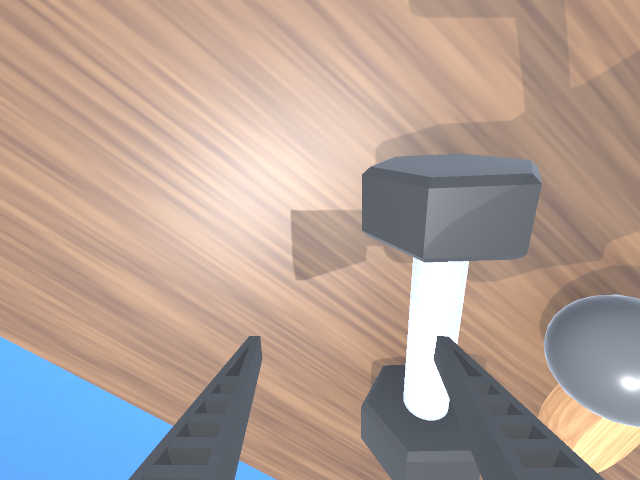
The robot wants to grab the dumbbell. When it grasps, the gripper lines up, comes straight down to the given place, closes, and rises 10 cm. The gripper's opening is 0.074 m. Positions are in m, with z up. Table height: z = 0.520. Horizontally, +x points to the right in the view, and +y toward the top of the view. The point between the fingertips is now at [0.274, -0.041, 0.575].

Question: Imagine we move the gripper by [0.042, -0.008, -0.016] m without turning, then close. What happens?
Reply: It slips out of the fingers as they lift.
